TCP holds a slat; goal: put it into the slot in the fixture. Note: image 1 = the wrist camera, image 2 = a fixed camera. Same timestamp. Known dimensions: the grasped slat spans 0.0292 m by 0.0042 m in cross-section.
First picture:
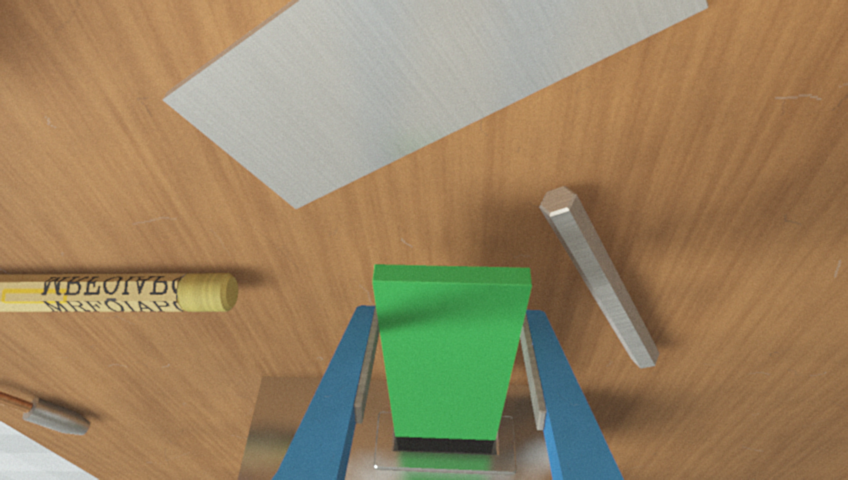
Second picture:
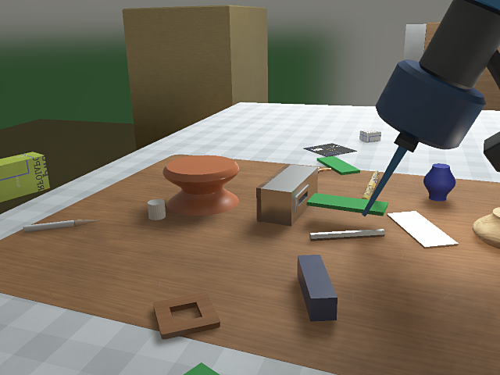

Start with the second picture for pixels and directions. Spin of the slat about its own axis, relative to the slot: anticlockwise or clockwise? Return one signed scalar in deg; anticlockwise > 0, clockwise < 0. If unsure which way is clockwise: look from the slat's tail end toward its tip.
0.0

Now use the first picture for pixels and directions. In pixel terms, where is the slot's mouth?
[445, 441]

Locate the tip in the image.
[445, 431]

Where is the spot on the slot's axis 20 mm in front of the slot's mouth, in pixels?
[446, 415]

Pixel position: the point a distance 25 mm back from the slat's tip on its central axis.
[446, 395]

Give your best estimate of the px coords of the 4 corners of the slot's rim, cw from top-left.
[394, 429], [496, 432], [497, 453], [393, 449]

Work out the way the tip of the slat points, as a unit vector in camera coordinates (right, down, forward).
[0.02, 0.63, 0.77]

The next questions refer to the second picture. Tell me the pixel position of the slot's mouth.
[303, 198]

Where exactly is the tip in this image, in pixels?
[310, 199]

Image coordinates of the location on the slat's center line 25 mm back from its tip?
[333, 202]

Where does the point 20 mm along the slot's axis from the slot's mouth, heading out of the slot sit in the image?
[321, 200]

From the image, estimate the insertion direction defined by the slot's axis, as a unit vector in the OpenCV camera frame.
[-0.91, -0.12, 0.39]

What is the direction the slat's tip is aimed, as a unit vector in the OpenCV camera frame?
[-0.91, -0.12, 0.39]

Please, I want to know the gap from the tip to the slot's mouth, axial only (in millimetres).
8.4

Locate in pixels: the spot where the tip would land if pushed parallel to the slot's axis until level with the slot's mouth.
[303, 198]

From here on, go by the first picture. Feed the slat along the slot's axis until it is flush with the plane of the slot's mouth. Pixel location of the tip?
[444, 441]

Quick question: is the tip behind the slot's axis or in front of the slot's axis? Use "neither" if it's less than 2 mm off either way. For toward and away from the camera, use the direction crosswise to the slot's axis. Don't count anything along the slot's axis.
neither
